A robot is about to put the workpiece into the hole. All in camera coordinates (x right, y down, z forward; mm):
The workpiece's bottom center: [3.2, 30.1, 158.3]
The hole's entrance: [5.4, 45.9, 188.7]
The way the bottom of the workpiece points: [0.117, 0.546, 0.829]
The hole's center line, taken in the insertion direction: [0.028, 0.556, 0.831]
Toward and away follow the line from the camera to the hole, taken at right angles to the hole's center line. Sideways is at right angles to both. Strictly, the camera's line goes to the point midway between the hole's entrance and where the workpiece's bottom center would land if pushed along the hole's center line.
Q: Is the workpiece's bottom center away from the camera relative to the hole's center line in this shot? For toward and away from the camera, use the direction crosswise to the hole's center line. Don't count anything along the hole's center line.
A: No

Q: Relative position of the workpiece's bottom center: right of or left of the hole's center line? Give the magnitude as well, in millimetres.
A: Left, 1.3 mm

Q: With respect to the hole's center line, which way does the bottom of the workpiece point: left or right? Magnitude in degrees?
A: Right, 5°
